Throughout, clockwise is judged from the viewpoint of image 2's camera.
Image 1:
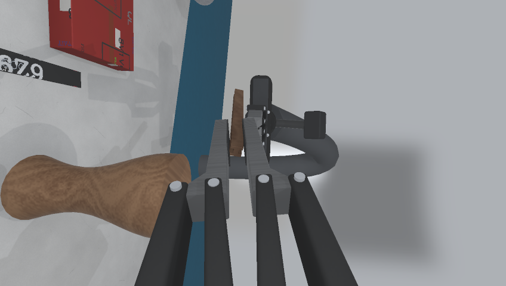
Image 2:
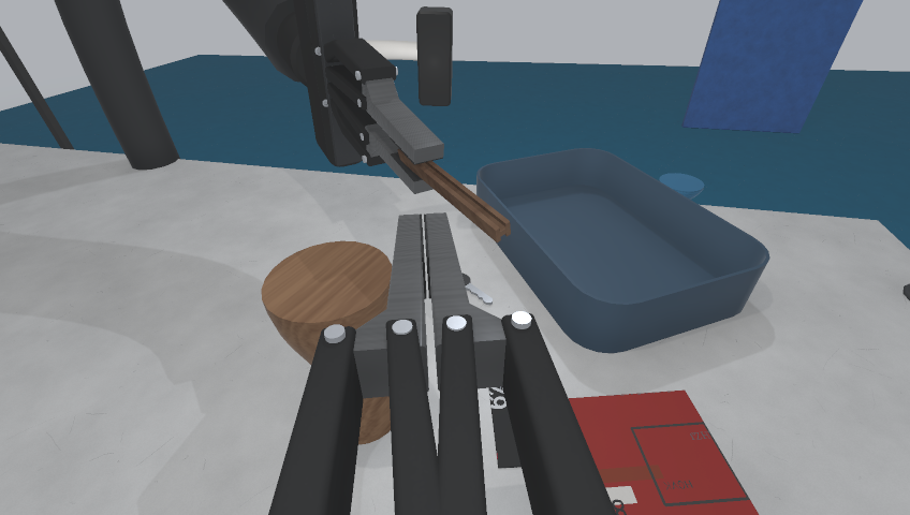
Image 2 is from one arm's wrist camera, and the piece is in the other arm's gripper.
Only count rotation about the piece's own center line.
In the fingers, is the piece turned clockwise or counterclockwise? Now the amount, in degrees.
14° counterclockwise

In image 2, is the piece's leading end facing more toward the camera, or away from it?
Toward

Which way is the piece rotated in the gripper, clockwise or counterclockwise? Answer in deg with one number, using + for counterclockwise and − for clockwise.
14
